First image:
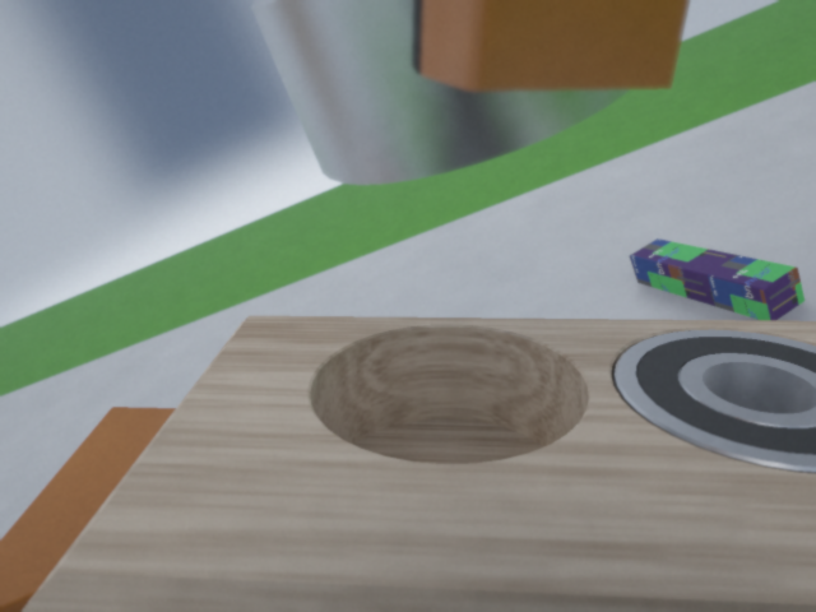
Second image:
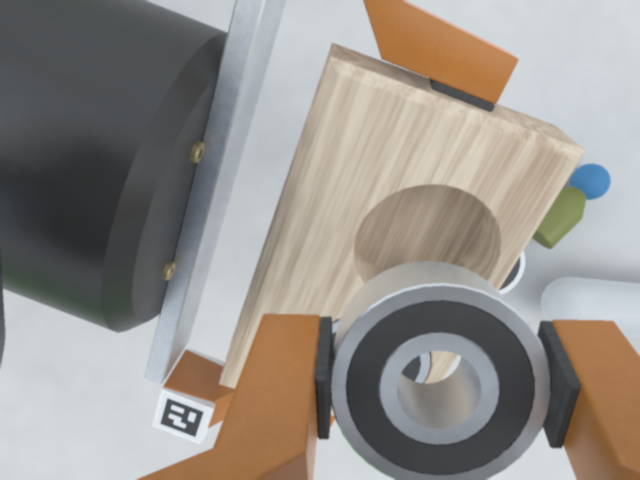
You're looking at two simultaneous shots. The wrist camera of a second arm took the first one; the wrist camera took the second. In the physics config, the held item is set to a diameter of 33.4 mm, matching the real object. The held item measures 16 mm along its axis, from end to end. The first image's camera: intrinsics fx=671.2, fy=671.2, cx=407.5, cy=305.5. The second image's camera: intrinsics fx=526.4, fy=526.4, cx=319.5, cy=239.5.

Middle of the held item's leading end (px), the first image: (474, 107)
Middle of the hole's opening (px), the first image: (447, 380)
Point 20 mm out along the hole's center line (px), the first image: (447, 225)
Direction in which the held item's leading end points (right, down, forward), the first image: [0.33, 0.82, 0.47]
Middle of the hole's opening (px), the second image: (426, 252)
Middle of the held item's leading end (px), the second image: (426, 350)
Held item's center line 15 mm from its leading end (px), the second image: (437, 387)
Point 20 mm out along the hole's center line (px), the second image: (440, 301)
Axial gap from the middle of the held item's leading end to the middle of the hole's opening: 33.4 mm
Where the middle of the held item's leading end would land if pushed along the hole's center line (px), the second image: (406, 256)
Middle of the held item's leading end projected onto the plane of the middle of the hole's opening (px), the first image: (470, 396)

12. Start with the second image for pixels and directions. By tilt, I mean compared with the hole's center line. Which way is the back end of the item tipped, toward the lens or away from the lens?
Toward the lens

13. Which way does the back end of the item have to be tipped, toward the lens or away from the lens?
Away from the lens

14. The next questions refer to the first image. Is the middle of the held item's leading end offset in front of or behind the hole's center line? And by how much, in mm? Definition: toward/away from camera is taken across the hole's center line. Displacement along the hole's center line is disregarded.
In front, 3.8 mm

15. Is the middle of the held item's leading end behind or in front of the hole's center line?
In front

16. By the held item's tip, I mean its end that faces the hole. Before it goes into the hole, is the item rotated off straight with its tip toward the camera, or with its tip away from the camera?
It's rotated with its tip away from the camera.

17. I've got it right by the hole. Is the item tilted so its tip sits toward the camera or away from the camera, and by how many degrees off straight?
Tip away from the camera, 9°
